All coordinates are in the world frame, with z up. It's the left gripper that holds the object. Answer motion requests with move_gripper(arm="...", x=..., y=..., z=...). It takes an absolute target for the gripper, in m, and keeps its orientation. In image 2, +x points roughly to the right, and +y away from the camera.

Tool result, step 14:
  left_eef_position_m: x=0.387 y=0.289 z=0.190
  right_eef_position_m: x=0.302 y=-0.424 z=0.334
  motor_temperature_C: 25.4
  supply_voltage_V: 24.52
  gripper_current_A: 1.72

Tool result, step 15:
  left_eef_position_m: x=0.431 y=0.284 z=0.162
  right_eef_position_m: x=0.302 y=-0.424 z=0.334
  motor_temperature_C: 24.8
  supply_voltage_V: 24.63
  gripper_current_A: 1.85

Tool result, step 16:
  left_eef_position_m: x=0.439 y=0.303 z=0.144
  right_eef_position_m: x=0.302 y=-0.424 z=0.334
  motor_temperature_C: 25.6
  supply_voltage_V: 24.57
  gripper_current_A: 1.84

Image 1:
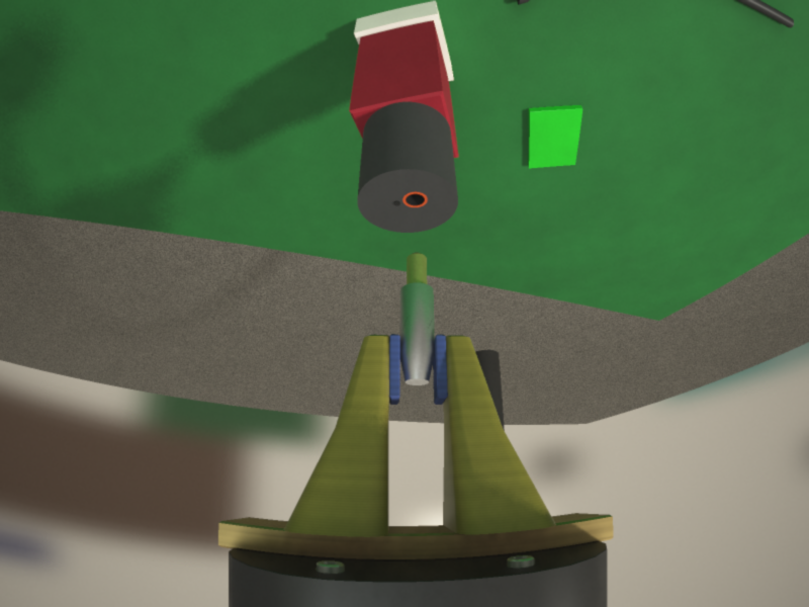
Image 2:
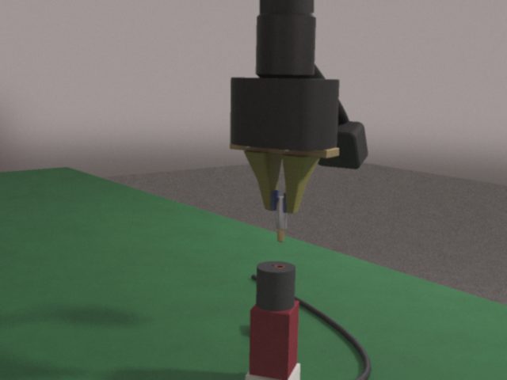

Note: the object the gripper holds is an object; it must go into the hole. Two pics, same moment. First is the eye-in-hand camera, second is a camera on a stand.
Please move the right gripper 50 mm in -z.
move_gripper(arm="right", x=0.302, y=-0.424, z=0.284)
